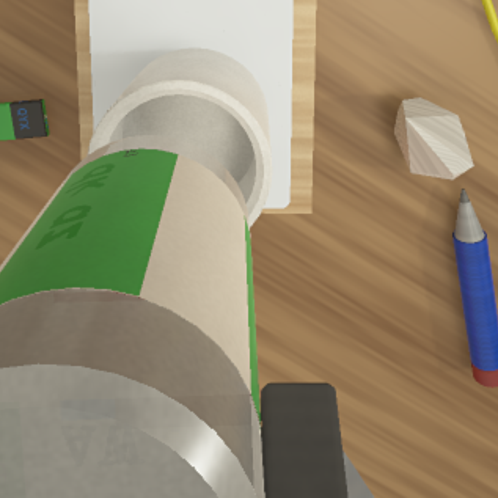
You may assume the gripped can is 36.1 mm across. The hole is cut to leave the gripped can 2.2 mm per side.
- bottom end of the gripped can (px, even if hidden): [152, 225]
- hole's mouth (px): [179, 171]
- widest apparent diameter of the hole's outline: 154 px
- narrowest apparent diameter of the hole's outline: 145 px
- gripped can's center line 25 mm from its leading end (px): [127, 308]
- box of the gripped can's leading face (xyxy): [65, 143, 238, 305]
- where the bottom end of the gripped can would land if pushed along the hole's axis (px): [181, 142]

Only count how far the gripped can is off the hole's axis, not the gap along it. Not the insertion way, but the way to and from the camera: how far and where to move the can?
7.8 mm farther from the camera

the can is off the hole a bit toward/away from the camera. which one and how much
toward, 7.8 mm

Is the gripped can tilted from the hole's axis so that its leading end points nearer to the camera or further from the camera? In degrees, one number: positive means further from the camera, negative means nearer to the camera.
2

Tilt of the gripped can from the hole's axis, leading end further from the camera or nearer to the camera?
further
